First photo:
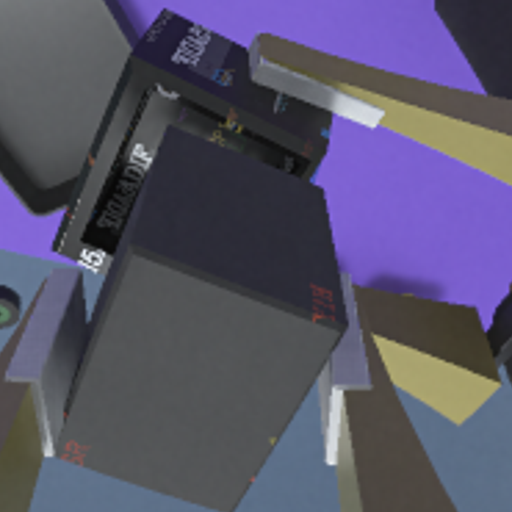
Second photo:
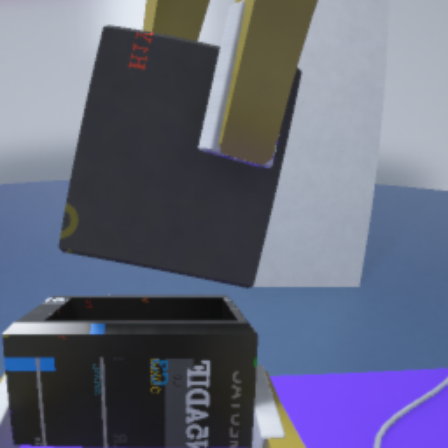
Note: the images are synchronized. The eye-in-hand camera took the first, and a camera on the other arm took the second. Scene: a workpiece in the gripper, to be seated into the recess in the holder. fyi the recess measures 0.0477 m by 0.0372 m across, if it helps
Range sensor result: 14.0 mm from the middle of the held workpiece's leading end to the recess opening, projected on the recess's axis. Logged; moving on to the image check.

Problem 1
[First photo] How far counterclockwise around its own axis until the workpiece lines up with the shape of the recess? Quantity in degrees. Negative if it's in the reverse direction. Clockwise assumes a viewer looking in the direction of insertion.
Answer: -3

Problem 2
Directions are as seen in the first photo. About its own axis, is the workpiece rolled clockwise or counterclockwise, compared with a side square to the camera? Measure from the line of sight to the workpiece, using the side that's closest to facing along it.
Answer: Clockwise

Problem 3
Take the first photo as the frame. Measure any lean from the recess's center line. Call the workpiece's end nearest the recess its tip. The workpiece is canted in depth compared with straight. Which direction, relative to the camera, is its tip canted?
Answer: Away from the camera

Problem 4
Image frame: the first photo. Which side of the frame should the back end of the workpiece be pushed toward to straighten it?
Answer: Left

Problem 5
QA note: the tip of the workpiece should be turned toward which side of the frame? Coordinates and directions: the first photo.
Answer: Right

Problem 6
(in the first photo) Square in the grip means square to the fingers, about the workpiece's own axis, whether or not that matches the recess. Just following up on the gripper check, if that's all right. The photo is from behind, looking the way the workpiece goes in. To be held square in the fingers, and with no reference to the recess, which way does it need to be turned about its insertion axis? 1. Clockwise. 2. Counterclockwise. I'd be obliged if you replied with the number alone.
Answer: 2

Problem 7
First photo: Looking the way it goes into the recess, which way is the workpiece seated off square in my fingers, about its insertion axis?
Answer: Clockwise
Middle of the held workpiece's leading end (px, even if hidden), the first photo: [205, 244]
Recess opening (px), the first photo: [182, 204]
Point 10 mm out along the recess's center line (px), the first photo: [172, 229]
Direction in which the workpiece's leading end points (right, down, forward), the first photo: [0.00, -0.43, 0.90]
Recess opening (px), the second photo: [143, 307]
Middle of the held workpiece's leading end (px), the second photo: [155, 258]
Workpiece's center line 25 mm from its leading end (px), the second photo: [175, 163]
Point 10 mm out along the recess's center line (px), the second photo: [143, 271]
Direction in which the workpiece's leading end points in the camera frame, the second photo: [-0.20, 0.94, 0.29]
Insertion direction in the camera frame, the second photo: [0.00, 0.97, 0.23]
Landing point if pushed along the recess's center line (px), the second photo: [155, 312]
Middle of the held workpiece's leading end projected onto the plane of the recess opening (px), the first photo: [217, 207]

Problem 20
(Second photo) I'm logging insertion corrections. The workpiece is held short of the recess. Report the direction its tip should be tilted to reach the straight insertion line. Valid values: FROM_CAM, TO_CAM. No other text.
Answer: TO_CAM
